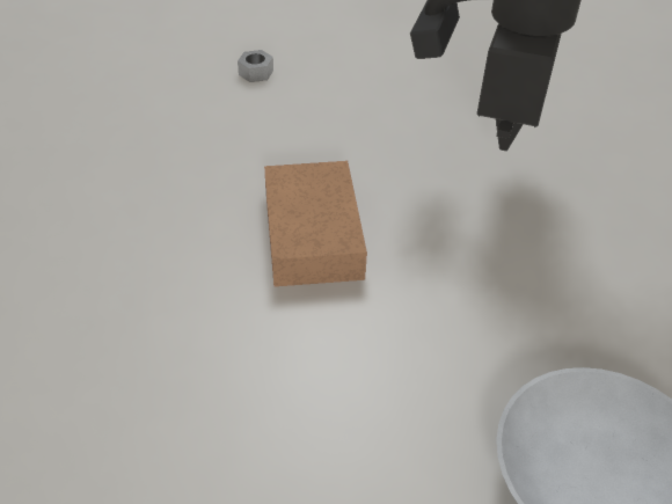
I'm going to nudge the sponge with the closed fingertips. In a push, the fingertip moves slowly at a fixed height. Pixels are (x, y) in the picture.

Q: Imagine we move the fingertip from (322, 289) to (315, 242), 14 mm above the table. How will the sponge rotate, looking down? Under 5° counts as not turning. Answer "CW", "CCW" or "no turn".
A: no turn
